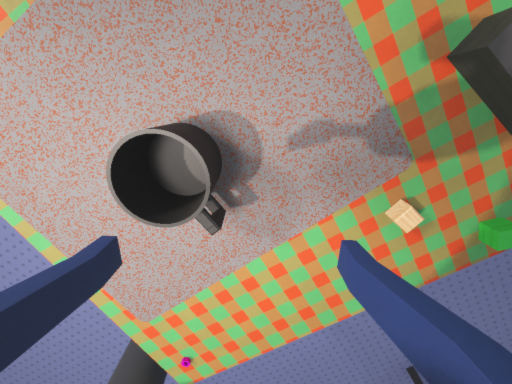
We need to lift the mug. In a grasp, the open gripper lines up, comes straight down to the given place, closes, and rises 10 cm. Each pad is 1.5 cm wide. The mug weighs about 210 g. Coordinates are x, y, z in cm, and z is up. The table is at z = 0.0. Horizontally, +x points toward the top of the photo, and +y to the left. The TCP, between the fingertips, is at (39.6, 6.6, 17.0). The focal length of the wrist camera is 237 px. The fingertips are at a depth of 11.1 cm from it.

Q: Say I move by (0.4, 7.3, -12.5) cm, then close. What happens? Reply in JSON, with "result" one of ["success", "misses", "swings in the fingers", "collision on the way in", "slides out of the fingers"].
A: {"result": "success"}

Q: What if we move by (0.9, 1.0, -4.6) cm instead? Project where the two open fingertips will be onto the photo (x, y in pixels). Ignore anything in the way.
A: (140, 197) and (301, 201)

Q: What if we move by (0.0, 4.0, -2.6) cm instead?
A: (73, 224) and (253, 227)

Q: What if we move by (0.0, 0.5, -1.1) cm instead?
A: (121, 238) and (322, 241)

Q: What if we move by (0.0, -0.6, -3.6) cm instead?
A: (162, 216) and (329, 219)
